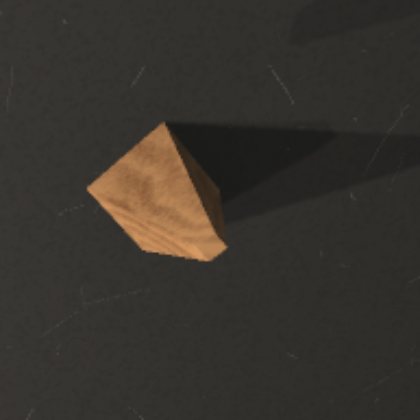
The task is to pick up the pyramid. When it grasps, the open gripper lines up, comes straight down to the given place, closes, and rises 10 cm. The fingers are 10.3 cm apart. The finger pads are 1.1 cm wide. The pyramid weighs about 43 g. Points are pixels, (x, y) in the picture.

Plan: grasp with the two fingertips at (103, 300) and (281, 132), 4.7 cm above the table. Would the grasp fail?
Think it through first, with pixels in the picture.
Way in: clear.
The fingers overlap it by 2.7 cm from their tips.
Width at the pads: 2.3 cm
Once gripped, the pads press on it about 15° from head-on.
Weight: about 43 g
Center of mass: (167, 203), 0.0 cm horizontally from the middle of where it's gripped
The pads can hold that.
Answer: No.
